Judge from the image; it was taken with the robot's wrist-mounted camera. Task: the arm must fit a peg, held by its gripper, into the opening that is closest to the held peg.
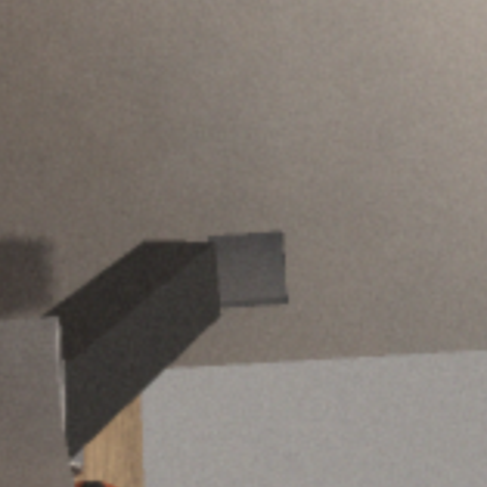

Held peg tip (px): (182, 277)
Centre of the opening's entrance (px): (248, 270)
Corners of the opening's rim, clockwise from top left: (207, 235), (282, 231), (288, 304), (213, 308)
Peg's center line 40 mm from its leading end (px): (76, 366)
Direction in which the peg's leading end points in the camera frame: [0.41, -0.13, 0.90]
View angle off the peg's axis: 26 degrees
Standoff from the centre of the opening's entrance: 35.7 mm
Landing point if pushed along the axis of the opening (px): (181, 219)
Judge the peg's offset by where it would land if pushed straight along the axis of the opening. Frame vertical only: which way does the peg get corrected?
Toward the bottom
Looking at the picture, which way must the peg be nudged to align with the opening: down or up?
Down
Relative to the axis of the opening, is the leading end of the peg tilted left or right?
Right
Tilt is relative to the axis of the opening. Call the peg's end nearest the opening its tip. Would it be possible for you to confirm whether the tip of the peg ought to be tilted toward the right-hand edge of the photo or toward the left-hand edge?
It ought to be tilted toward the left-hand edge.
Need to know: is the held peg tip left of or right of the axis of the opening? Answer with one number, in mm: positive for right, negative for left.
-11.2
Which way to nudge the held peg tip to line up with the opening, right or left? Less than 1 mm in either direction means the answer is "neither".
Right
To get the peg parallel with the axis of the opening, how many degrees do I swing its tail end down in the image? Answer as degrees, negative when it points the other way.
-2
